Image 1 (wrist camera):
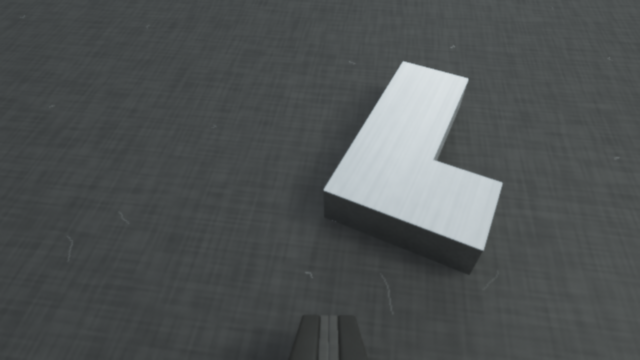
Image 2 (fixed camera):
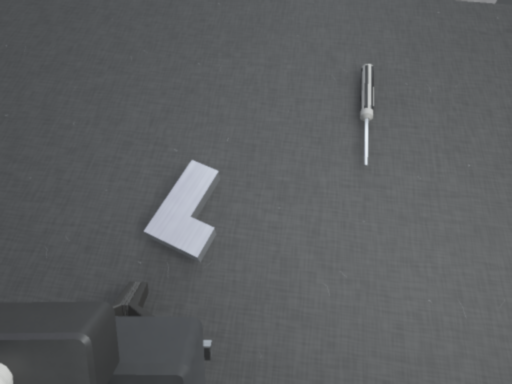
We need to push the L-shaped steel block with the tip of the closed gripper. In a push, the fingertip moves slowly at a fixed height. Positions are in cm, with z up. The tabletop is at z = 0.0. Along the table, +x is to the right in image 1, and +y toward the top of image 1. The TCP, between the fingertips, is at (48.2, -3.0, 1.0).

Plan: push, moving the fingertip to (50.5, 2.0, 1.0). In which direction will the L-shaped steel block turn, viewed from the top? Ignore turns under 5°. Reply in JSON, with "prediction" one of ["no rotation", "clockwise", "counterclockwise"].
{"prediction": "no rotation"}

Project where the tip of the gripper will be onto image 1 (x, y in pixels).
(394, 190)

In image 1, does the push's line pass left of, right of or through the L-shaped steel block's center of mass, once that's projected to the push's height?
Through it

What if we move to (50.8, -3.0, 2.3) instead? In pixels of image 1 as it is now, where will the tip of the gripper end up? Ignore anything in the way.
(438, 313)
